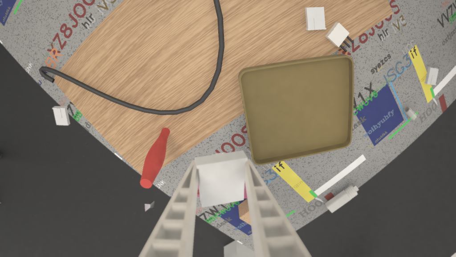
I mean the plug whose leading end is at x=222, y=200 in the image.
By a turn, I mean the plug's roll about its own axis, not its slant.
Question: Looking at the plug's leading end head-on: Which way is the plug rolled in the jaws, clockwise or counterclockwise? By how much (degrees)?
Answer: Clockwise, 13°
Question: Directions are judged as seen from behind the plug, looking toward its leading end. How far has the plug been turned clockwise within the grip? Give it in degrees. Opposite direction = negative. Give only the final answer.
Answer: -13
